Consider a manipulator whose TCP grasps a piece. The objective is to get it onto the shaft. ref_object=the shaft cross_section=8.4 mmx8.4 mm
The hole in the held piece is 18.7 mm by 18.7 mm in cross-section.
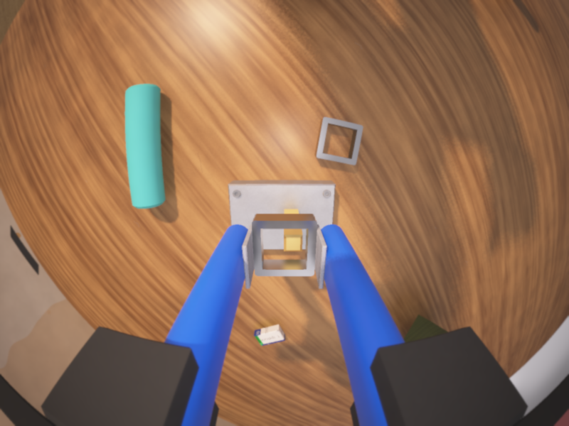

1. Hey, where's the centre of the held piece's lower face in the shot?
(284, 241)
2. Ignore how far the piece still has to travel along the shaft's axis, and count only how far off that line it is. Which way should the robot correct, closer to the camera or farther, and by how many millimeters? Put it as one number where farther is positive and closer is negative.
+2.2 mm
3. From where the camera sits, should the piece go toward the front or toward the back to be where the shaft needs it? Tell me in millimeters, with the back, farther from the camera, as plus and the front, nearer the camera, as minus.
+2.2 mm
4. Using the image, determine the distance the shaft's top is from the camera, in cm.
10.5 cm
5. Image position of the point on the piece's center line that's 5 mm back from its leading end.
(284, 246)
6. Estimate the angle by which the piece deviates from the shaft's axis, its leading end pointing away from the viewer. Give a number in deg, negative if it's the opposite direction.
0
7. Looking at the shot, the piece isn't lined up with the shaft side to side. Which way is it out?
Left
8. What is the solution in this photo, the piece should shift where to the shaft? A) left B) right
B
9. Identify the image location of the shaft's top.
(293, 244)
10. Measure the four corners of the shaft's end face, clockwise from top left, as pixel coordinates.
(286, 237), (300, 237), (300, 250), (286, 250)
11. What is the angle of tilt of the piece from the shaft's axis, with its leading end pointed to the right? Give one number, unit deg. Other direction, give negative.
0
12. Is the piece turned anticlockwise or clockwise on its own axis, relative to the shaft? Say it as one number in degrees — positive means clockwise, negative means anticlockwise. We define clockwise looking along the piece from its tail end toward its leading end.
0
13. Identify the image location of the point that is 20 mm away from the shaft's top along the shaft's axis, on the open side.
(295, 267)
